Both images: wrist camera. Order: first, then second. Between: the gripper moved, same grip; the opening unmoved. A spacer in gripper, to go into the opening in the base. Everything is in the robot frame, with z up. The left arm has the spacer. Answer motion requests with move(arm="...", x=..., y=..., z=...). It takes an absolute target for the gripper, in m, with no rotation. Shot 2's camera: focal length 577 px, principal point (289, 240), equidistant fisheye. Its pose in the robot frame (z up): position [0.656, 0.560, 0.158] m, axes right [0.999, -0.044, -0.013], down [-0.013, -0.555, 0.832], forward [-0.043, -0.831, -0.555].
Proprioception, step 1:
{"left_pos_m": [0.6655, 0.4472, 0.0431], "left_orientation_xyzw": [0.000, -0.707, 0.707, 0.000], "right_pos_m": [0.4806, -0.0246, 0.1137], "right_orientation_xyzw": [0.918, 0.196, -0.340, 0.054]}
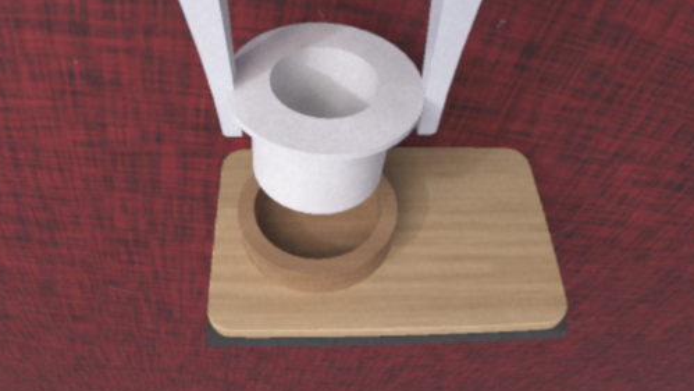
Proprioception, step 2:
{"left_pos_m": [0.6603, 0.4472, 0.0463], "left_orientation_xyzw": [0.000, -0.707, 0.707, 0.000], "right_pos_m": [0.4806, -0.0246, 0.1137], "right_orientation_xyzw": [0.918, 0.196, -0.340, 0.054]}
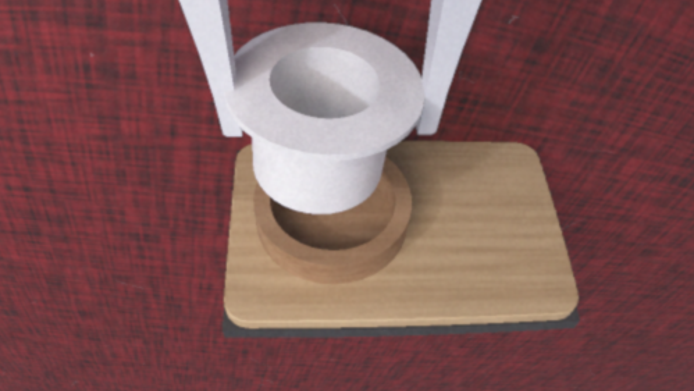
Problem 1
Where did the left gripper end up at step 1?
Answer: [0.6655, 0.4472, 0.0431]
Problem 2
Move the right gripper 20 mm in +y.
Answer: move(arm="right", x=0.4806, y=-0.0046, z=0.1137)
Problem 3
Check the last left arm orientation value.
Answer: [0.000, -0.707, 0.707, 0.000]
